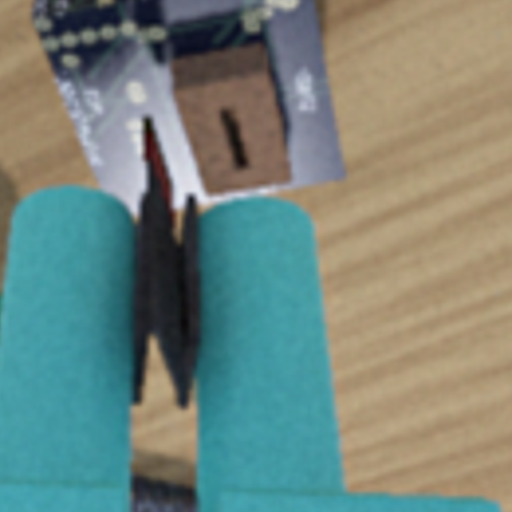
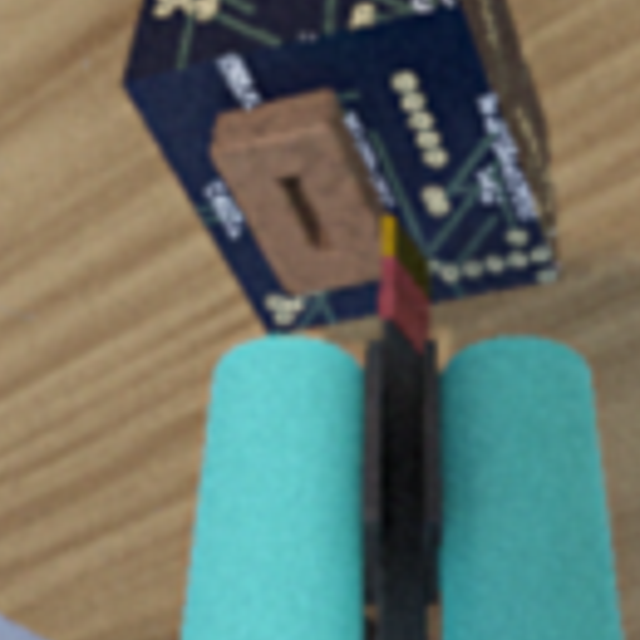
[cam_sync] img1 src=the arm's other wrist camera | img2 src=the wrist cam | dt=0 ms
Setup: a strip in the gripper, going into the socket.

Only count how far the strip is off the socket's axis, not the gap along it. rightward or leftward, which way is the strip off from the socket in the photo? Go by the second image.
rightward

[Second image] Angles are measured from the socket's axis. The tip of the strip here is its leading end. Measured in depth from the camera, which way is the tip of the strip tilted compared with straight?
Toward the camera

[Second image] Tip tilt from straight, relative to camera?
15° toward the camera.

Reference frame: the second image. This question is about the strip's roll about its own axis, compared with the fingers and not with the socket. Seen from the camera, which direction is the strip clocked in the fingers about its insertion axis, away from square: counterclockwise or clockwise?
counterclockwise

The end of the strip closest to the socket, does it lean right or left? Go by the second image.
It leans left.
